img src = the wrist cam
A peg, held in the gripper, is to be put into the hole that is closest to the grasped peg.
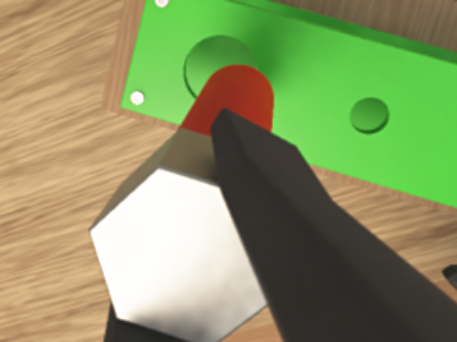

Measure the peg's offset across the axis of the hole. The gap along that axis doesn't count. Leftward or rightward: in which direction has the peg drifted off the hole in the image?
Rightward
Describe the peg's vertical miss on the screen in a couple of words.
Too far down
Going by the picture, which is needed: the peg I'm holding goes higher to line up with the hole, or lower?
higher
